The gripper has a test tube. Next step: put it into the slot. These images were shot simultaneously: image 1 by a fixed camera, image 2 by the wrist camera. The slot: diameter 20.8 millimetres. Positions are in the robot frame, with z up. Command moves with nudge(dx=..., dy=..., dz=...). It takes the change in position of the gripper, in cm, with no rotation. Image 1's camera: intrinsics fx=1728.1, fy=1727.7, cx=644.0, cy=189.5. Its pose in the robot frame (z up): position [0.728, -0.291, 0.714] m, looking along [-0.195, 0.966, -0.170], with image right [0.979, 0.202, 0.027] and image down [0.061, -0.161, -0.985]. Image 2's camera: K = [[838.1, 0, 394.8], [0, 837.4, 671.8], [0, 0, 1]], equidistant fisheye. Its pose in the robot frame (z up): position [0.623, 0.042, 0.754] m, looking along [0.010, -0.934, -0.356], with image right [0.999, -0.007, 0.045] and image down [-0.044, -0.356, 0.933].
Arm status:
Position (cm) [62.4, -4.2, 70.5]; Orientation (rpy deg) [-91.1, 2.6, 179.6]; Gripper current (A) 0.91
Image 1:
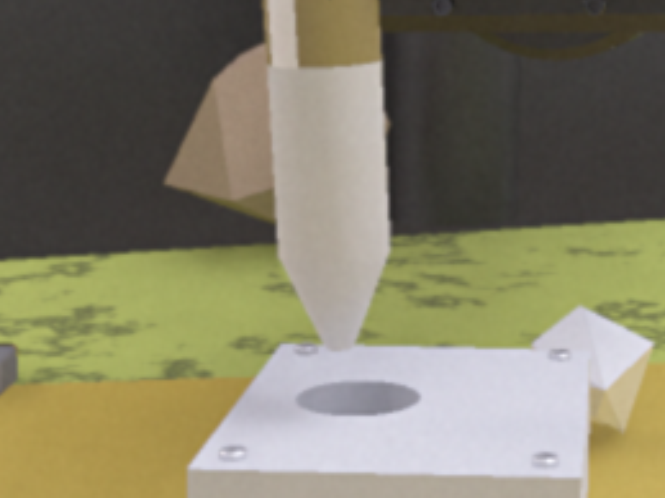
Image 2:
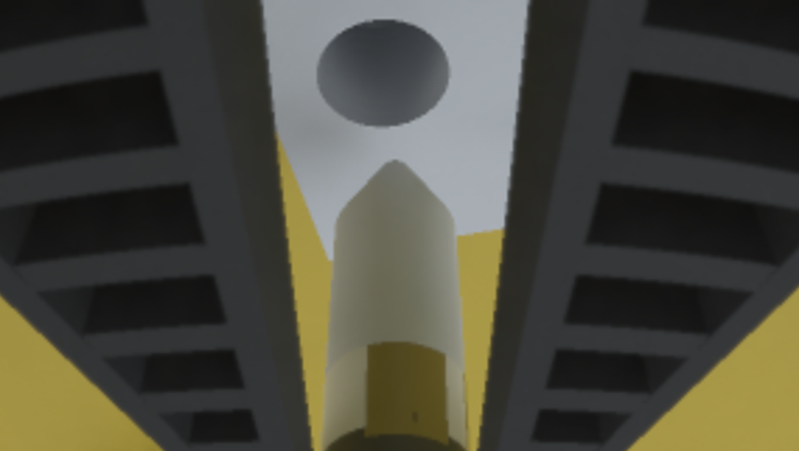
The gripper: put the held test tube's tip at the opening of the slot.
nudge(dx=-0.1, dy=1.2, dz=-1.2)

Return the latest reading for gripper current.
0.91 A
